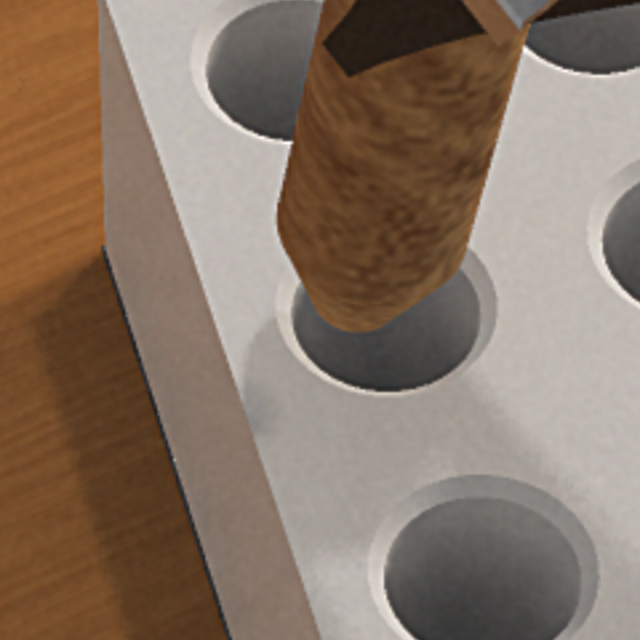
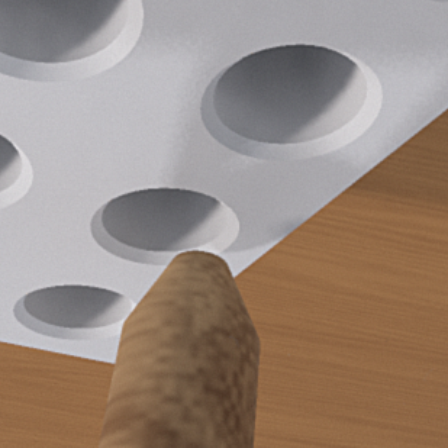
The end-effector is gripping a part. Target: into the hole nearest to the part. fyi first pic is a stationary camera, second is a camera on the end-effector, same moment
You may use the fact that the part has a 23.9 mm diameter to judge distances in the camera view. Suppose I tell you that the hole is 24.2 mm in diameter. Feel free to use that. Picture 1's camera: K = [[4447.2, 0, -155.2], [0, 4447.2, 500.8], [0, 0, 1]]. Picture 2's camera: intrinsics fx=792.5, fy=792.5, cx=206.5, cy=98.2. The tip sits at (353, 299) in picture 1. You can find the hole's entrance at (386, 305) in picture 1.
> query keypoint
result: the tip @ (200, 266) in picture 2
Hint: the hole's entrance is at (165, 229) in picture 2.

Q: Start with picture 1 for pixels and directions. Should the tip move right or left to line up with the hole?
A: Right
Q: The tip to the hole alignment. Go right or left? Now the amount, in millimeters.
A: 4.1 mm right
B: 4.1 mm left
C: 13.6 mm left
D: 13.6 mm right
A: A
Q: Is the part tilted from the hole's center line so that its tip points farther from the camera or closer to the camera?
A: Closer
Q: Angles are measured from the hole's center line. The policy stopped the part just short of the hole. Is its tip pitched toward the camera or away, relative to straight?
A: Its tip is pitched toward the camera.
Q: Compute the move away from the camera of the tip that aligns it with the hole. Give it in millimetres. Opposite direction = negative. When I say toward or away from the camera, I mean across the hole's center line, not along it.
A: 5.1
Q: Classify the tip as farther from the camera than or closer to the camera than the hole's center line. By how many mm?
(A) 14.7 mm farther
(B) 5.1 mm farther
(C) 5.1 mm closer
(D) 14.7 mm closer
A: C
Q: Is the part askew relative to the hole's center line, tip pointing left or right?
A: Left
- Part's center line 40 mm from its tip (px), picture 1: (407, 88)
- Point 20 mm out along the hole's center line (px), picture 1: (392, 211)
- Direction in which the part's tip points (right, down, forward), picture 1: [-0.07, 0.59, 0.81]
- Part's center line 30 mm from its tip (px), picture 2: (178, 431)
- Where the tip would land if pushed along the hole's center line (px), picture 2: (199, 228)
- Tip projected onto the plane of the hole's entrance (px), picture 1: (352, 336)
